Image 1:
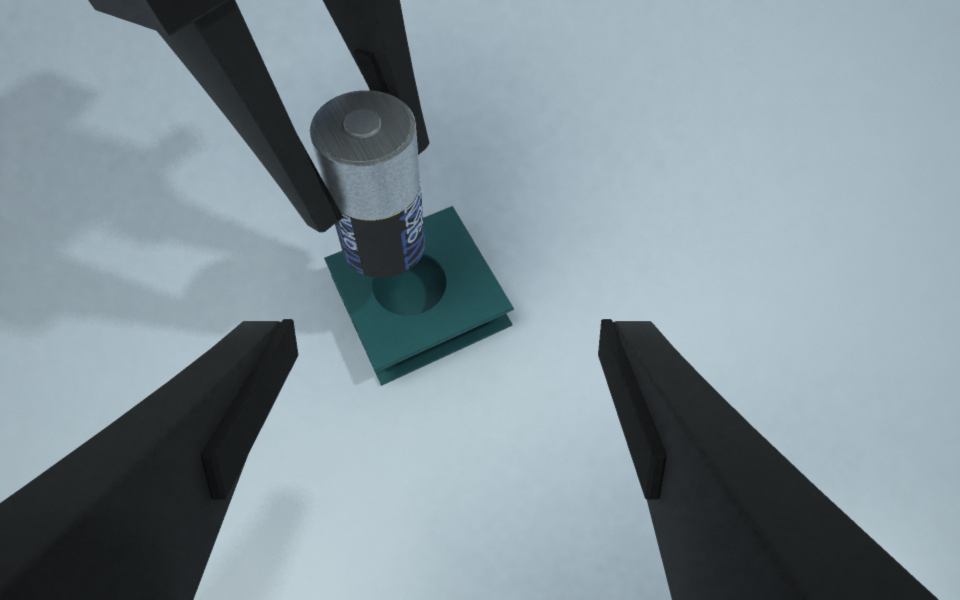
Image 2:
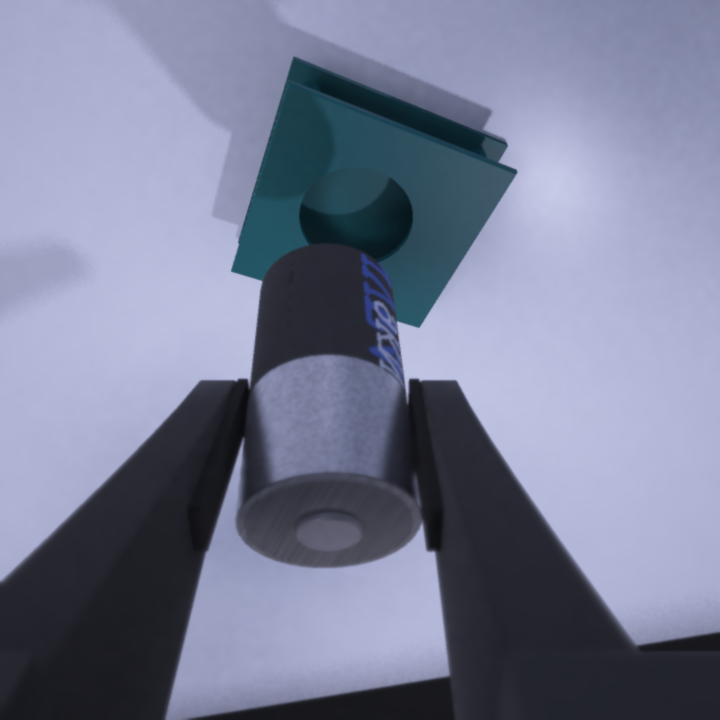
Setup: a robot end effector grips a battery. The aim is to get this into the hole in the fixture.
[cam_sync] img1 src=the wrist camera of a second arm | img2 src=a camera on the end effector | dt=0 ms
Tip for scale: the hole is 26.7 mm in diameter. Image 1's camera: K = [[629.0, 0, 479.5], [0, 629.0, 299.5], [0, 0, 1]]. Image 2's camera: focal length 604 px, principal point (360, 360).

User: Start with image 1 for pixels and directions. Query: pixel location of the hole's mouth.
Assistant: (409, 282)
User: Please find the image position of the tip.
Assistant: (383, 243)
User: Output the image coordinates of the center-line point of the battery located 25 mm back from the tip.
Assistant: (374, 191)
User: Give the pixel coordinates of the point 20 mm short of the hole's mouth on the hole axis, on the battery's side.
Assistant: (403, 252)
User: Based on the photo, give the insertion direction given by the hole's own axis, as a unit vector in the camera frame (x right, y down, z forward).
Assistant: [0.00, 0.47, 0.88]
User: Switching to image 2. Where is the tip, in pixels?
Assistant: (326, 297)
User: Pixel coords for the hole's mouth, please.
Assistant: (356, 220)
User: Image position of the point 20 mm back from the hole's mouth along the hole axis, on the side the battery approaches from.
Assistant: (355, 272)
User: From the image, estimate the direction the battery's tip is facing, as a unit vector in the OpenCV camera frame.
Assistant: [-0.05, -0.71, 0.70]
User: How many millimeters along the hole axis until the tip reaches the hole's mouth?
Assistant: 30.0 mm
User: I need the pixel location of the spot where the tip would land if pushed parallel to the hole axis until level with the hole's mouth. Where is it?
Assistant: (331, 214)
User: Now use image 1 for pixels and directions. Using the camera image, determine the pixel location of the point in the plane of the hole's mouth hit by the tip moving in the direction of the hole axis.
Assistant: (395, 290)
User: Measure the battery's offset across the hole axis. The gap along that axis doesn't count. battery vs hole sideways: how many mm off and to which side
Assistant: 5.5 mm, left
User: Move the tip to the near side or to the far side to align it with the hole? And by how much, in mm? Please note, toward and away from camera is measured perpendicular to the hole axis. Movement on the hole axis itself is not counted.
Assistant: Far side, 1.8 mm
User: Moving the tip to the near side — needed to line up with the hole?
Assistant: No
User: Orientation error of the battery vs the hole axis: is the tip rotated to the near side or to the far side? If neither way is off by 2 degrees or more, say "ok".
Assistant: ok
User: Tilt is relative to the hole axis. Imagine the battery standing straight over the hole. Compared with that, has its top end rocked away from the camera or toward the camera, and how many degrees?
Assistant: Away from the camera, 2 degrees.
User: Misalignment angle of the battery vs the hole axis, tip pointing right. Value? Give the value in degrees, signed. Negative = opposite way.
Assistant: -2
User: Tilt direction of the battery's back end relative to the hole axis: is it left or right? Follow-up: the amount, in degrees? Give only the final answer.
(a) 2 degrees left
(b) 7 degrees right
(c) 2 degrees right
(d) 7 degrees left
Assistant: c
